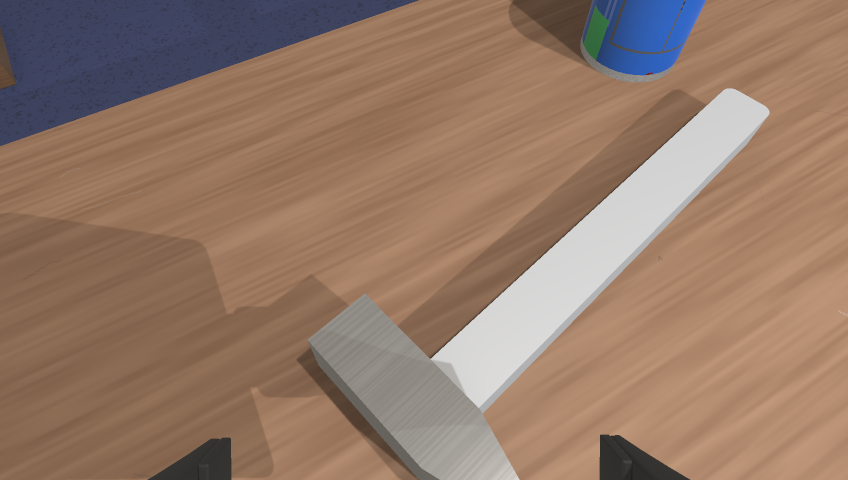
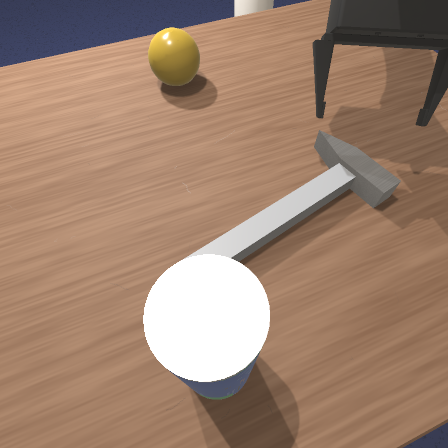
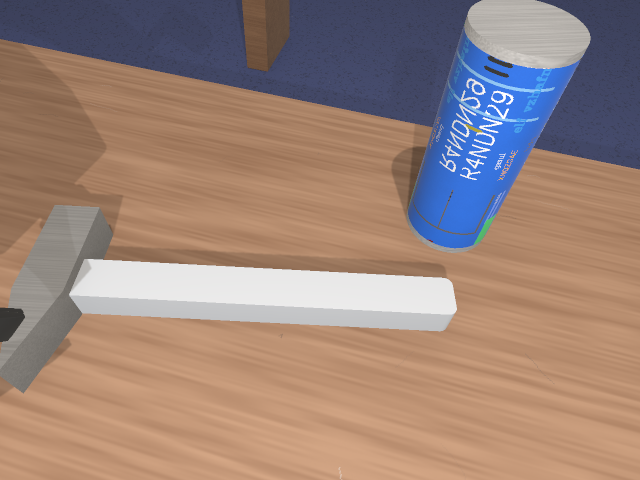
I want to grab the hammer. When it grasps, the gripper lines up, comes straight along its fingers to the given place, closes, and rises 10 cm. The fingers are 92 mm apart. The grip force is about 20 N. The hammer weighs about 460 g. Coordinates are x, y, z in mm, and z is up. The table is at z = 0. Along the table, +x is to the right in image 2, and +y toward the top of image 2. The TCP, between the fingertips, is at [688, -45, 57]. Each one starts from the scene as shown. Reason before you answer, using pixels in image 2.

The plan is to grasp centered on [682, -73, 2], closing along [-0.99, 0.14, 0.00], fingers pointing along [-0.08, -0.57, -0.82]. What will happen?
Open fingertips: [307, 175] and [394, 184]
Their height above the table: 2 mm
Way in: a finger hits the table at [306, 174].
Answer: A finger hits the table on the way in.

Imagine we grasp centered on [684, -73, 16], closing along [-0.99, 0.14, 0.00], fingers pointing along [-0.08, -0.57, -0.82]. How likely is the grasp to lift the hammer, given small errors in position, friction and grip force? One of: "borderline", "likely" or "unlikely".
Open fingertips: [313, 167] and [403, 175]
Their height above the table: 16 mm
Way in: clear.
The fingers overlap it by 17 mm from their tips.
They meet a corner or a slope.
That's too steep for friction to hold.
Answer: unlikely

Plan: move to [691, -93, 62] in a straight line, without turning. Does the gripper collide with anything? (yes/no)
Path of the gripper's tip: [369, 121] to [388, 153]
Height above the table: 57 mm to 62 mm
Nothing is in the way.
Answer: no
